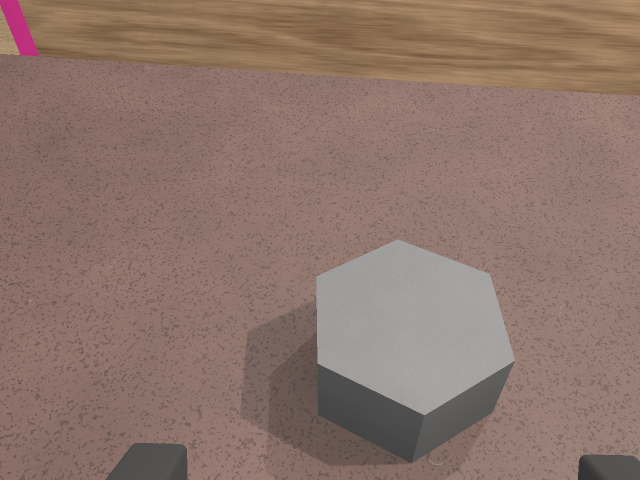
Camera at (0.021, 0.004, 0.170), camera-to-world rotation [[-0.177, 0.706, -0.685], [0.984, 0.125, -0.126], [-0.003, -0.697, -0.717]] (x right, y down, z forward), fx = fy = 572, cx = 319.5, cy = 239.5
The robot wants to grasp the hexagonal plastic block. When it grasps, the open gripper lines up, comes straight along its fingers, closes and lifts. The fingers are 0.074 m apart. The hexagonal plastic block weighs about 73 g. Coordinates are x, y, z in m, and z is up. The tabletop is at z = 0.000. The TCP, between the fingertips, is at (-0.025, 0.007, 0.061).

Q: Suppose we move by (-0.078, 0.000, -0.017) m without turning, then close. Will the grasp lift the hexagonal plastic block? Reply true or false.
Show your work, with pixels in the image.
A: Open fingertips: (282, 241) and (526, 245)
Their height above the table: 0.044 m
Way in: clear.
Between the pads: nothing. They close 0.015 m to the side of it.
Answer: false
